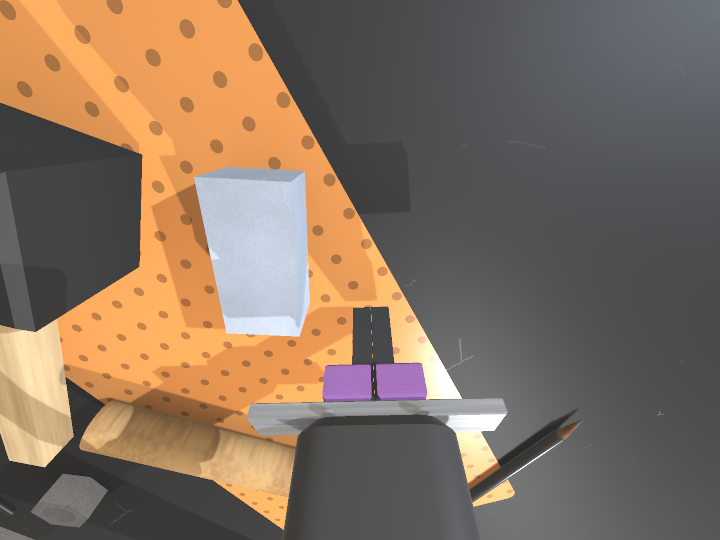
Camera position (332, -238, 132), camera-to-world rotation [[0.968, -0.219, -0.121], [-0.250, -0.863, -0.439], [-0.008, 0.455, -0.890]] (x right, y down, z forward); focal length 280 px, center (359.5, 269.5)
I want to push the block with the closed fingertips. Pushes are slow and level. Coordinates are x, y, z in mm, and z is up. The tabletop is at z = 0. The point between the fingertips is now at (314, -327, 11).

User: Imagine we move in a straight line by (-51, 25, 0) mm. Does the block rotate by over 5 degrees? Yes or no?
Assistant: Yes
